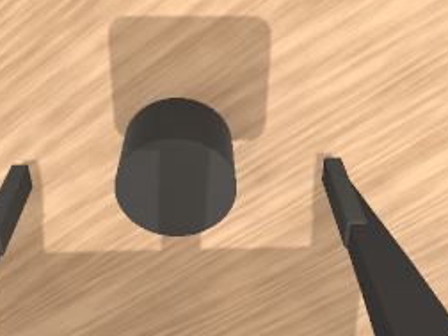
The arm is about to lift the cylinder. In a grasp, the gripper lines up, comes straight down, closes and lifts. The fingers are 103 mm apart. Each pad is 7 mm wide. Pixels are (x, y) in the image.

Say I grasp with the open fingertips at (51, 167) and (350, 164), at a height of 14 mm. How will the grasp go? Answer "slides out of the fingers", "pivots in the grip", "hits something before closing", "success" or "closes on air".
success
